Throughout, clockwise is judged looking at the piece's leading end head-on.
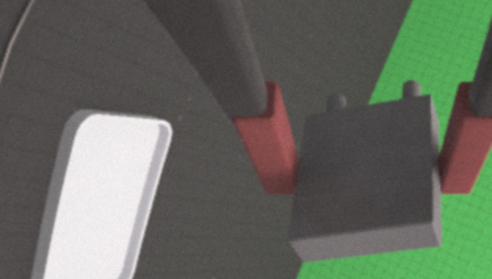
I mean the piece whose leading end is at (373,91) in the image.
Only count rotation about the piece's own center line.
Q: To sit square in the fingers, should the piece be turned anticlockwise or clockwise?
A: anticlockwise

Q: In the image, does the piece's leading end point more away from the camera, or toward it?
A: away
